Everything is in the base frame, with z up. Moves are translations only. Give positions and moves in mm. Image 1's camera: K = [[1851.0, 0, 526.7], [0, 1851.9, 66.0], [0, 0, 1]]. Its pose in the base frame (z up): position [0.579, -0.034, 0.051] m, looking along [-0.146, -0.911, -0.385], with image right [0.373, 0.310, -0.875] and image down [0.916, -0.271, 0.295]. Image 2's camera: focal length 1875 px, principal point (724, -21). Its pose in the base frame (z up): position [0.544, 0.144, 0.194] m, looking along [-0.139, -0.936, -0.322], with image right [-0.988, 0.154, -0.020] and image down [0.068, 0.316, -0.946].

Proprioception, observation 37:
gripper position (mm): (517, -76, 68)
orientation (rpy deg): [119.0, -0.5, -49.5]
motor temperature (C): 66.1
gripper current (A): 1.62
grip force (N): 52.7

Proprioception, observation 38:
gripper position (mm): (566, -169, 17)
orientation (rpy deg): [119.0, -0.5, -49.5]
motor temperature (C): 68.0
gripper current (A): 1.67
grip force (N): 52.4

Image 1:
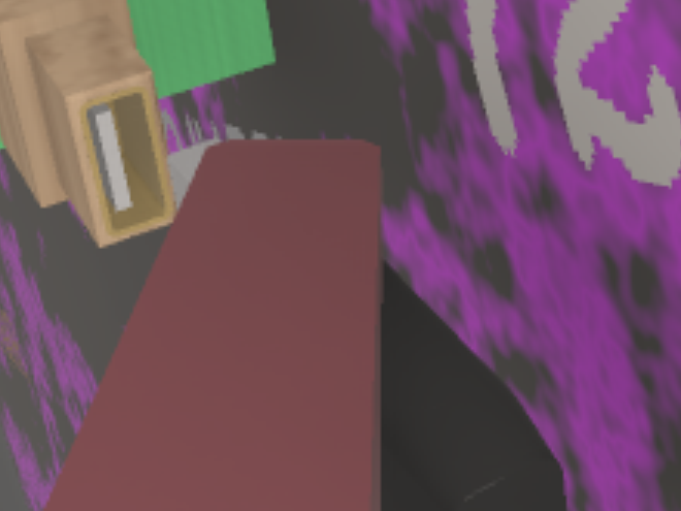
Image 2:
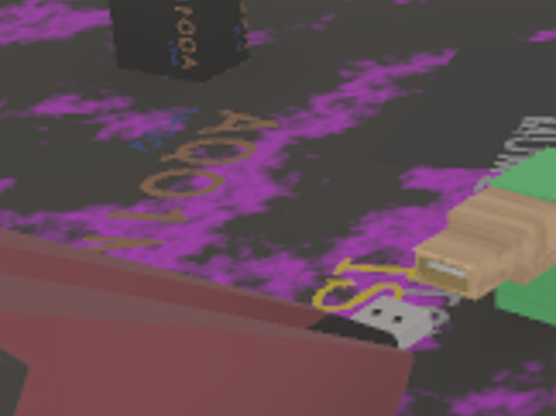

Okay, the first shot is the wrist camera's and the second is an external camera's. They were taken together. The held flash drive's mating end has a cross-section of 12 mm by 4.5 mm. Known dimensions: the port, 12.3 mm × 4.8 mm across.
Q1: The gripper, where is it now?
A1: (566, -169, 17)

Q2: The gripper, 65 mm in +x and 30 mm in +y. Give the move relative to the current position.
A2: (65, 30, 0)
